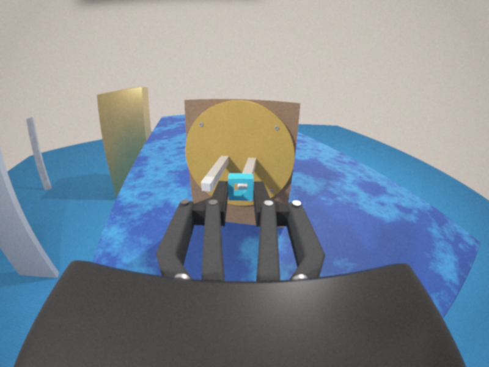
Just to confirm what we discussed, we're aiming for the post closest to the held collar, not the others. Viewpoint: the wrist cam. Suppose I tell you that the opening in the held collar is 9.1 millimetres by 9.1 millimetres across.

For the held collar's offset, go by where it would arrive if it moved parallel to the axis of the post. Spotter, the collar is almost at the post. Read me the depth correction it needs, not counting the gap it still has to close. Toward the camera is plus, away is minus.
-9 mm
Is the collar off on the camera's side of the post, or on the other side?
the camera's side
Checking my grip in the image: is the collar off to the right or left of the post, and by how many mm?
Left, 3 mm
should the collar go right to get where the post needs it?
yes
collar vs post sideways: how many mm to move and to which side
3 mm, right
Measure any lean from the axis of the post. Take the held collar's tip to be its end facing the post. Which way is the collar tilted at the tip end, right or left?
Left
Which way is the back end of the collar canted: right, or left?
It's canted right.
